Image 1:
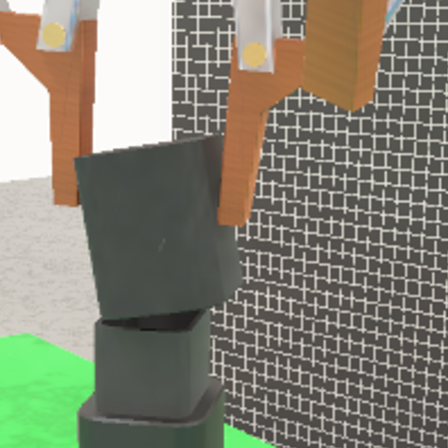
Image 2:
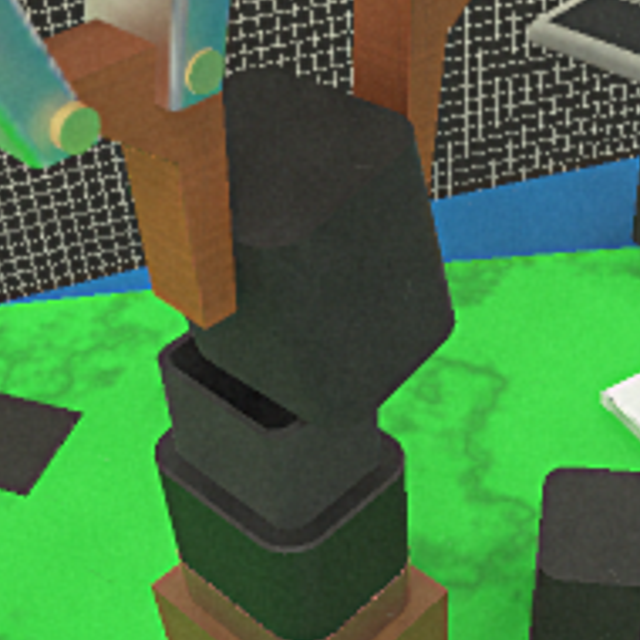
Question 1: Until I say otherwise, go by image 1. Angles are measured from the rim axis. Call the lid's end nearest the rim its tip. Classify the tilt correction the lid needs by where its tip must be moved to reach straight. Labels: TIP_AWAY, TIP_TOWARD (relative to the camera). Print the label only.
TIP_AWAY
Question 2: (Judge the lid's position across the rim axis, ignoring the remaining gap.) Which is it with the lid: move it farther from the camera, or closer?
Move it farther from the camera, 7.5 mm.
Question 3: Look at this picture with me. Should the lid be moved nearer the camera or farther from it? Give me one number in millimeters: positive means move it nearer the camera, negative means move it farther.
-7.5 mm
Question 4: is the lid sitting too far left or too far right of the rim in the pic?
too far right
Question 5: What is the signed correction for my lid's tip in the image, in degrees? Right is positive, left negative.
-9°
